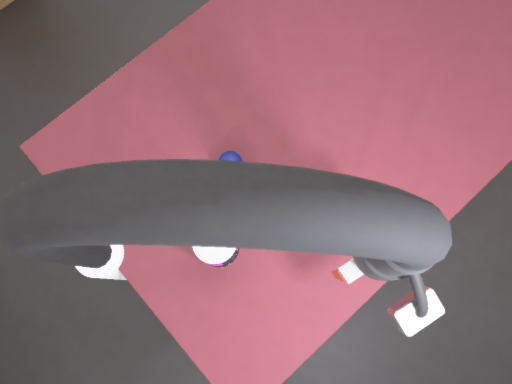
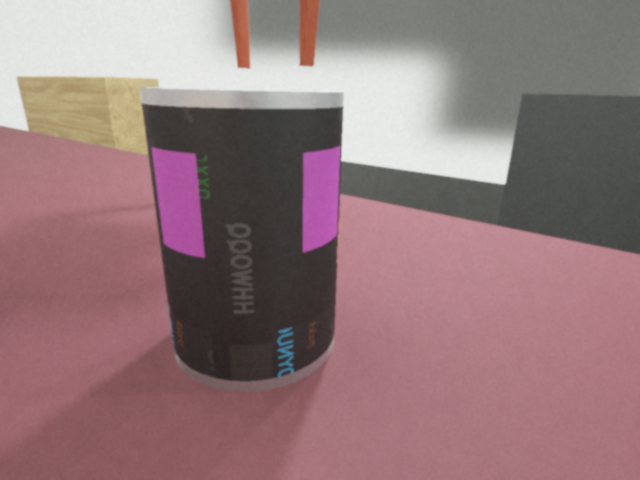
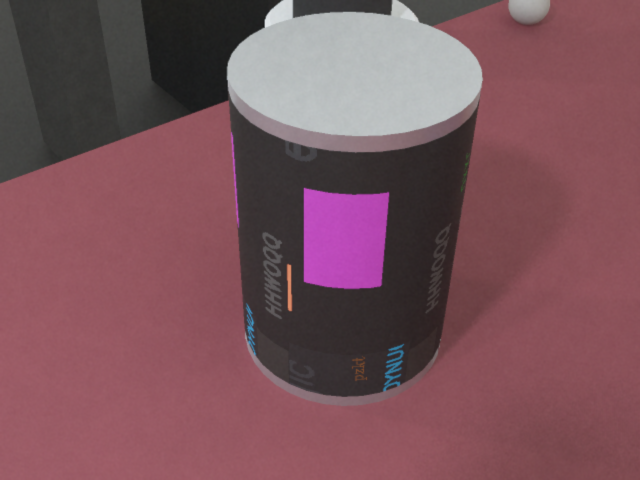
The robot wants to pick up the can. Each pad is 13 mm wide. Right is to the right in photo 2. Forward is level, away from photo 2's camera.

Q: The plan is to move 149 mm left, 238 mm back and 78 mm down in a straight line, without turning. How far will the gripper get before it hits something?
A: All the way
